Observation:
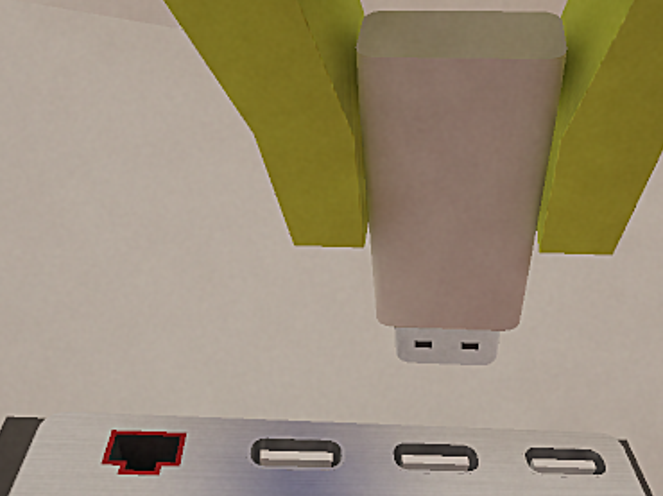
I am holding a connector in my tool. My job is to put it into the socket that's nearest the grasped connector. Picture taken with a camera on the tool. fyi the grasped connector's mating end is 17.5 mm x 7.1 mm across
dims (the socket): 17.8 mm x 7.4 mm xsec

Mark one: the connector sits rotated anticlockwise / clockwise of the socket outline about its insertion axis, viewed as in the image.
clockwise

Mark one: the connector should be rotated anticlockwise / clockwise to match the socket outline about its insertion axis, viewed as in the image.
anticlockwise

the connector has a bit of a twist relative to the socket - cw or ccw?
cw

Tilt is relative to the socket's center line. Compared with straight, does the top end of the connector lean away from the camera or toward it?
toward

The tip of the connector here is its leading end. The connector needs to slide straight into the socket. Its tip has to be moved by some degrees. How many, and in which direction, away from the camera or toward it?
12 degrees, toward the camera.

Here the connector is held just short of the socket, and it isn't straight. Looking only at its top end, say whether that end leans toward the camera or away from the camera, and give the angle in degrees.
Toward the camera, 12°

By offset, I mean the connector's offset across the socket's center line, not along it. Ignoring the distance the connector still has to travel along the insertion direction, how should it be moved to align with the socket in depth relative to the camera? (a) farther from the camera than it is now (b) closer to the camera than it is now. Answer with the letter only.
a

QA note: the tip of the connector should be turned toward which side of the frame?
Left

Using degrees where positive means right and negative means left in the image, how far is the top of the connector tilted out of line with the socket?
-8°

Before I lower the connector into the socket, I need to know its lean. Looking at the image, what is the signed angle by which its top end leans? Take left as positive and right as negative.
8°

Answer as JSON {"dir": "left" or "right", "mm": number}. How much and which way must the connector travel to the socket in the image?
{"dir": "right", "mm": 3.4}
